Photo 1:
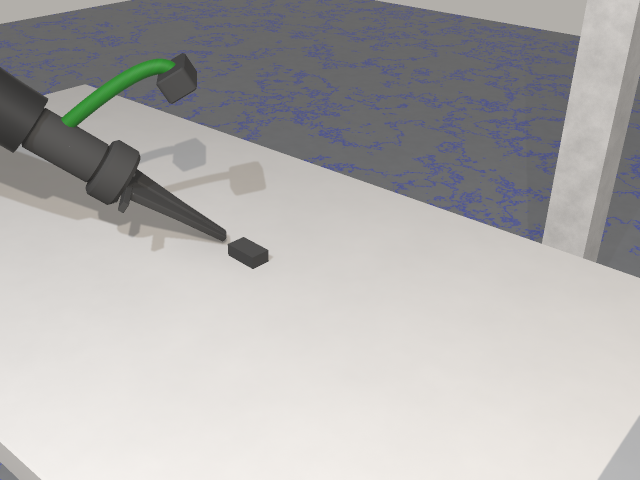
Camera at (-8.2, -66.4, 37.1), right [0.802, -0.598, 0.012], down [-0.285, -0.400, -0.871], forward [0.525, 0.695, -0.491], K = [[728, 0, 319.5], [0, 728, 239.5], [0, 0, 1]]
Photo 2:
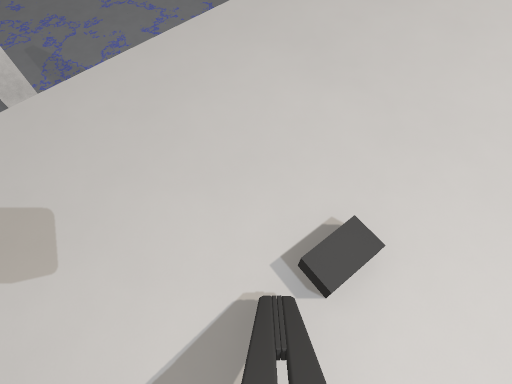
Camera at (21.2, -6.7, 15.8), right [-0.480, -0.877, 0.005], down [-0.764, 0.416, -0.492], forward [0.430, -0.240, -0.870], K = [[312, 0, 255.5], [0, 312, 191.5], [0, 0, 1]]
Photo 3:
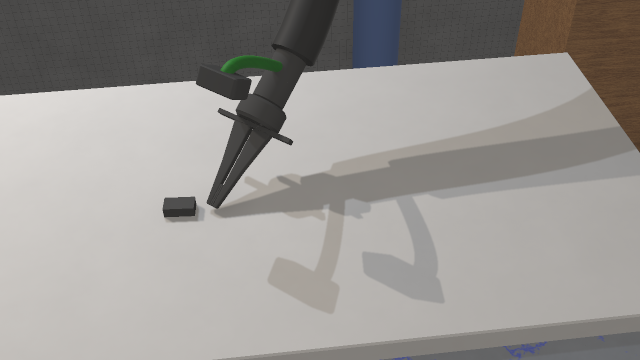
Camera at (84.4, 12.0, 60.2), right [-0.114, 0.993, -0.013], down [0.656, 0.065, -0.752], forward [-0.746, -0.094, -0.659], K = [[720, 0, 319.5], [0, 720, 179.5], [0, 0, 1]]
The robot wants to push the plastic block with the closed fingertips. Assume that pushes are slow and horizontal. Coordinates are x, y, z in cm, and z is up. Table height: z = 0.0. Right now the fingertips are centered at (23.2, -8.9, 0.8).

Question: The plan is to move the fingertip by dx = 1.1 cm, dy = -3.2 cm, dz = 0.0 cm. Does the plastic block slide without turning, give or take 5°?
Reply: No.

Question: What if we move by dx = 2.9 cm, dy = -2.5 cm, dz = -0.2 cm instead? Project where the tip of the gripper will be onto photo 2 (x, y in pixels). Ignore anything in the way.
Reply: (289, 226)

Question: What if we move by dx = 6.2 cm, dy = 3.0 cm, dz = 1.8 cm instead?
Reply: (158, 204)
